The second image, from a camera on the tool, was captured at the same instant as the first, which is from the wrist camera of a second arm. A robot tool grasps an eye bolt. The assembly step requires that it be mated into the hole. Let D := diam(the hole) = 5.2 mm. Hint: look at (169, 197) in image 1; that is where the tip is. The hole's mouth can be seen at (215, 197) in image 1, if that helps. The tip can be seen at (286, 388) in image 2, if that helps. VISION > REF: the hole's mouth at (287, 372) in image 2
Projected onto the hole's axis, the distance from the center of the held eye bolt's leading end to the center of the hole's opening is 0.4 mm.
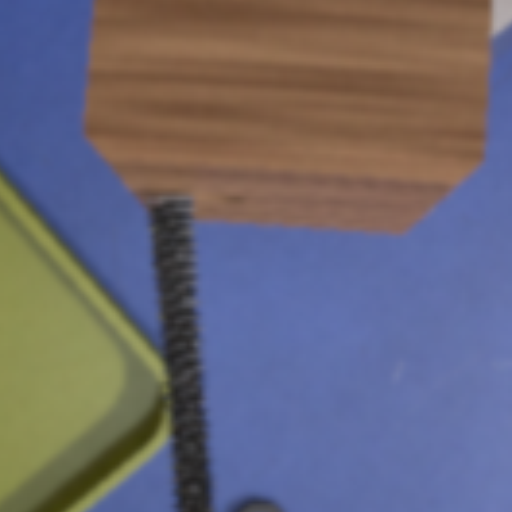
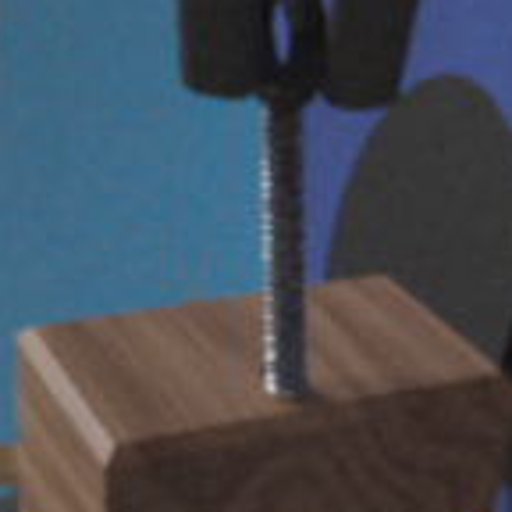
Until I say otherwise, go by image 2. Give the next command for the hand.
Swing the eye bolt's back end 6° to the right and 7° toward the viewer, pivoting on its tip. Move the eye bolt 4 mm away from the viewer. Then guide it straight in.
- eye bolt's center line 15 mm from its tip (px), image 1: (184, 386)
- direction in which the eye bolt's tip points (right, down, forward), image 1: [-0.08, -1.00, -0.01]
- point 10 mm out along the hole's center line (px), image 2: (296, 277)
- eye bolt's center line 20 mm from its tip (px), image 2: (283, 178)
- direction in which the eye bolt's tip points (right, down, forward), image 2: [0.02, 0.88, 0.47]
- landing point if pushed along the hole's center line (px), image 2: (286, 392)
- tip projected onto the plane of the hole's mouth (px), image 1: (169, 192)
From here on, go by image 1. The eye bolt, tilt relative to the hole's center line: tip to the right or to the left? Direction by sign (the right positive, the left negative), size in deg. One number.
-9
